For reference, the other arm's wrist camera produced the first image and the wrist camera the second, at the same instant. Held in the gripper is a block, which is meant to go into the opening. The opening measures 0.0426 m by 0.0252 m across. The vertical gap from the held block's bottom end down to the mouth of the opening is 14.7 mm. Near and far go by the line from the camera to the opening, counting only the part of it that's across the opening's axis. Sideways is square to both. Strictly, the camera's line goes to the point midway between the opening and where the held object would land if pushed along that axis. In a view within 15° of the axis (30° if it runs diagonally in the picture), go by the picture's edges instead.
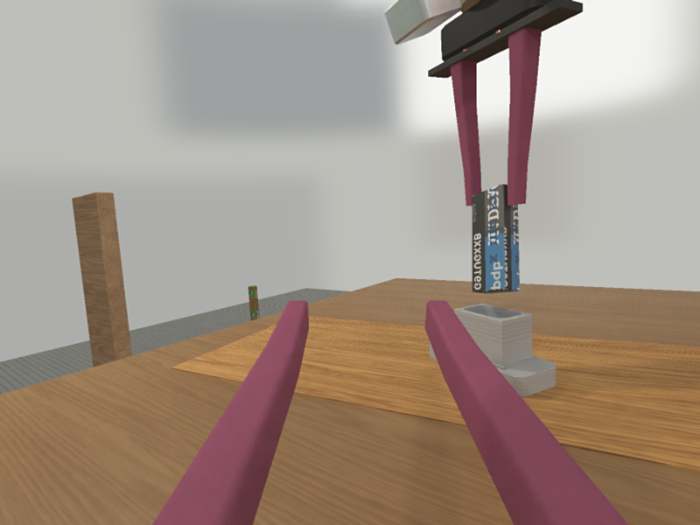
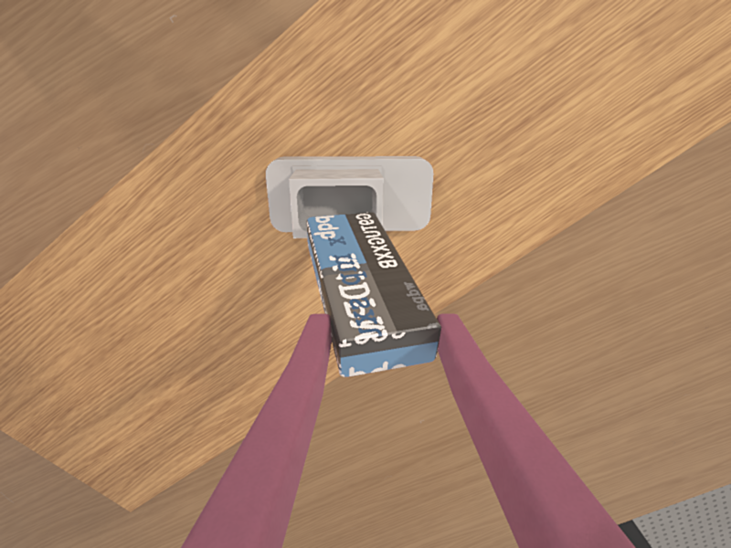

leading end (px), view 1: (495, 291)
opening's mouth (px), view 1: (491, 311)
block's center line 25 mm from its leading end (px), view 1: (494, 261)
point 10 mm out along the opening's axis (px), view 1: (491, 299)
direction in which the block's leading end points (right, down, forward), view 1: [-0.06, 0.98, -0.17]
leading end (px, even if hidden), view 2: (341, 230)
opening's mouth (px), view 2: (337, 209)
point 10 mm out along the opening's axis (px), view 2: (337, 213)
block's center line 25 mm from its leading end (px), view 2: (352, 256)
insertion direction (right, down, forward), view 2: [-0.05, -0.40, 0.92]
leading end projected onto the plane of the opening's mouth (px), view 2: (341, 222)
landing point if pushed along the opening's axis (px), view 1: (495, 309)
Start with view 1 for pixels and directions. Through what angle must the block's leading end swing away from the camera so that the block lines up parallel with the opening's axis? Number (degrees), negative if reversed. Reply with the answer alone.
17
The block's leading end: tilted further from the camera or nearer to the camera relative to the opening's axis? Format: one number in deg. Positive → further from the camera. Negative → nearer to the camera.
-17
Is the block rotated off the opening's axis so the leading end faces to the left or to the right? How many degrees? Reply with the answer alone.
0 degrees
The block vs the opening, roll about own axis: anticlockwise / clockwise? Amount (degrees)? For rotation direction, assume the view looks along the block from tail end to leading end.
0 degrees
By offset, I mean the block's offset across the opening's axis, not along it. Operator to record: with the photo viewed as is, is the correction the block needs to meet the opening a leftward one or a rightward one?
Leftward
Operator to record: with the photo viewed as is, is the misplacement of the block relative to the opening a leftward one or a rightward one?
Rightward
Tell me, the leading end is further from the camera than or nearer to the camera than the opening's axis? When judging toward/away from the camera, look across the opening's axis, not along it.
further
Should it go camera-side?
Yes.
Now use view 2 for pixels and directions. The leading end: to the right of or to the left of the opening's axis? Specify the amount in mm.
2 mm right
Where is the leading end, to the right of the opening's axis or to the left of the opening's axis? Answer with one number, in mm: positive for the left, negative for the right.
-2
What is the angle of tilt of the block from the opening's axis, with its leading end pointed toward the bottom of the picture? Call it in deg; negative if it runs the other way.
-12
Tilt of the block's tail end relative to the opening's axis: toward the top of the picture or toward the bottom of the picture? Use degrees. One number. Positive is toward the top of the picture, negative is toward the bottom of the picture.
-12
